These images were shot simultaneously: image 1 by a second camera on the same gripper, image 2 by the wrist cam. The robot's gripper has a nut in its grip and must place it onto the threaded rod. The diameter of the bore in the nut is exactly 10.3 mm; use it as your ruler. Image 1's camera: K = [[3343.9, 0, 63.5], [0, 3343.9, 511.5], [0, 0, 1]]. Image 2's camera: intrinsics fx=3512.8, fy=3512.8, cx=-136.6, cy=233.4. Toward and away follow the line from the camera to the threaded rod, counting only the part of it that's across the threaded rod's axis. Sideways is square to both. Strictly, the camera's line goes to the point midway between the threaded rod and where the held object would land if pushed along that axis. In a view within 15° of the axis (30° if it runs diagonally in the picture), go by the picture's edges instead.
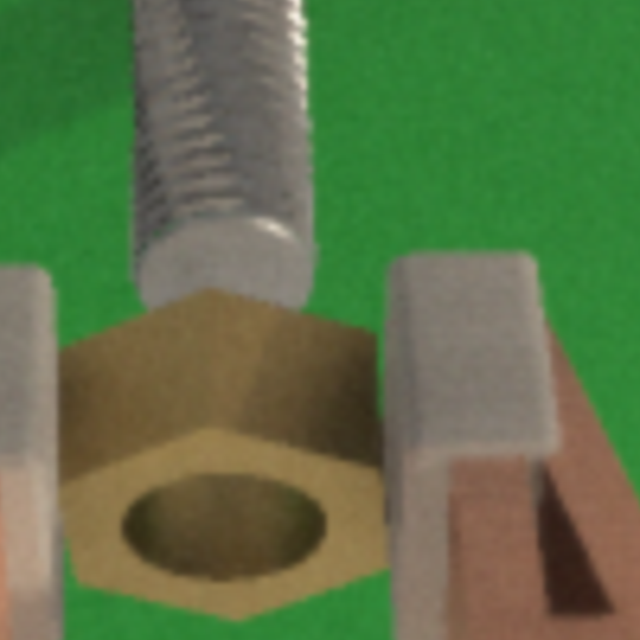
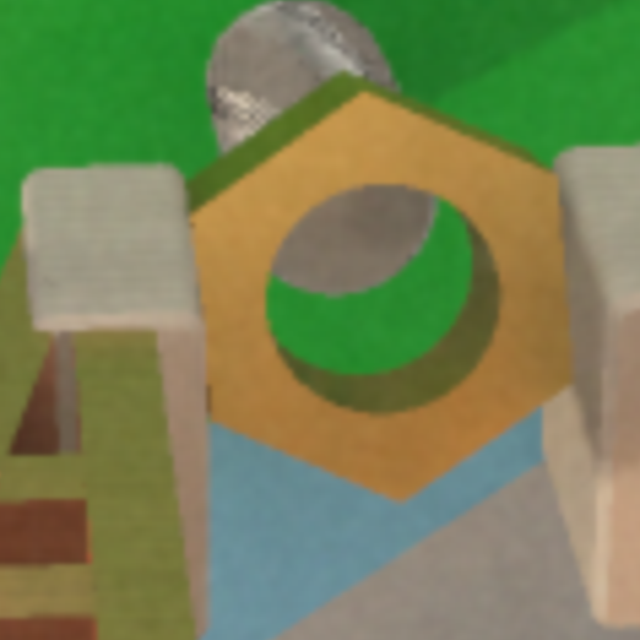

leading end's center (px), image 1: [223, 387]
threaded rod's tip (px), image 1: [224, 281]
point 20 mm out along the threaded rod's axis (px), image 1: [232, 576]
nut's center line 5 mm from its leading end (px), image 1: [224, 469]
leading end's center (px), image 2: [360, 265]
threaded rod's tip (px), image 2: [337, 202]
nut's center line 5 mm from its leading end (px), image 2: [373, 285]
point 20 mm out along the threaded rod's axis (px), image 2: [384, 334]
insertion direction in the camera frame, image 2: [0.03, -0.29, 0.96]
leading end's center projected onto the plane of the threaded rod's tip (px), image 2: [342, 215]
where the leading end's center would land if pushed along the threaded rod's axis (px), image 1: [220, 272]
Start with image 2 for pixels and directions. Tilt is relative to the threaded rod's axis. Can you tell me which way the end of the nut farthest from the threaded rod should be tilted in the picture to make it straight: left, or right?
Left
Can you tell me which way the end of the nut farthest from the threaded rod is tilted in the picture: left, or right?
Right
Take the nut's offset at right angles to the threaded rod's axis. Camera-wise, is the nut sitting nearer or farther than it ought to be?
farther
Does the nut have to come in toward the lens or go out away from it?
in
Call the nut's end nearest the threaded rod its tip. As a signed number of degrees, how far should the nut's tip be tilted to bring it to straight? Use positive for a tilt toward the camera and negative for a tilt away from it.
+7°
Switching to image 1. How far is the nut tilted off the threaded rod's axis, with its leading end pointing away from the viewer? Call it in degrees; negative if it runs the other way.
-7
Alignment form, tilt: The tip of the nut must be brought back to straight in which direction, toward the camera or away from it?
The tip must be brought back 7° away from the camera.
